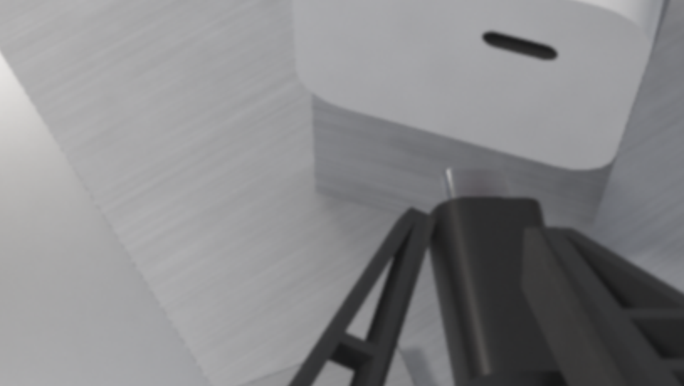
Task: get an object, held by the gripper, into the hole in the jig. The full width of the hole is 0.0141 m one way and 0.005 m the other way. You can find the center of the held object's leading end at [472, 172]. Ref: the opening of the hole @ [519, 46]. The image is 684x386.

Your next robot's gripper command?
Tilt the object's back end 26° to the left, pivoting on its leading end. Twist it 19° anticlockwise, as seen from its back end. Shift the object 2 mm to the right. Then guide it straight in.

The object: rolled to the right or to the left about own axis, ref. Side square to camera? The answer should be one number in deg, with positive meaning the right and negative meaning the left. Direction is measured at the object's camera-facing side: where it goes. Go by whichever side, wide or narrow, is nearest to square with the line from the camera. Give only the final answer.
28

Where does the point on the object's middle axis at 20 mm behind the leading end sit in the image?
[495, 276]

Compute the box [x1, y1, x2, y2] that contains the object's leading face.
[441, 167, 503, 176]

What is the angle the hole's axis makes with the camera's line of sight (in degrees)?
57

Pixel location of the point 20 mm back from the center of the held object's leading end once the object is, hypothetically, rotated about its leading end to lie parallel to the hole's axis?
[443, 271]

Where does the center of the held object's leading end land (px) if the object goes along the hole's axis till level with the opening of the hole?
[512, 42]
